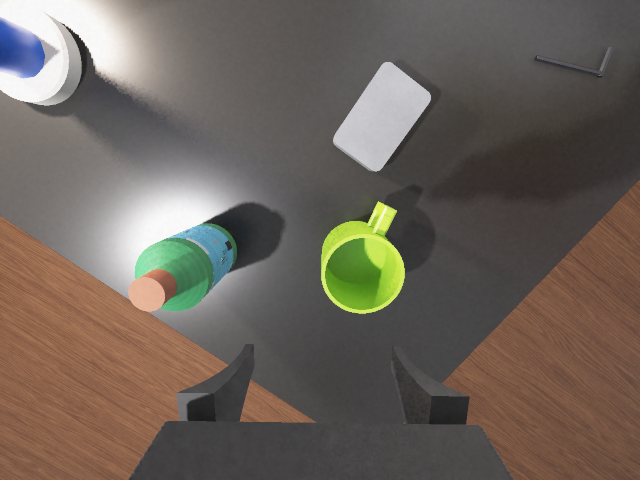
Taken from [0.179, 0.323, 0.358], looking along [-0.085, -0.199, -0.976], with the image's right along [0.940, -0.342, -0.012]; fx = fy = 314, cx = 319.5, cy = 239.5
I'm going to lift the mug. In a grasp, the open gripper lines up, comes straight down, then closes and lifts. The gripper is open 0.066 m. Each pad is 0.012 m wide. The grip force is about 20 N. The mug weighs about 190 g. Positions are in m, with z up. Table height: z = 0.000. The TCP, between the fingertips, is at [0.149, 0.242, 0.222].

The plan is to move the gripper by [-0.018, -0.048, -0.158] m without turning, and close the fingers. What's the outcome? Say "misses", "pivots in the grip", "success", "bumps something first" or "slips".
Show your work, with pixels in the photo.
Open fingertips: [289, 310] and [354, 311]
Their height above the table: 0.064 m
Way in: a finger hits the mug at [359, 313].
Answer: bumps something first
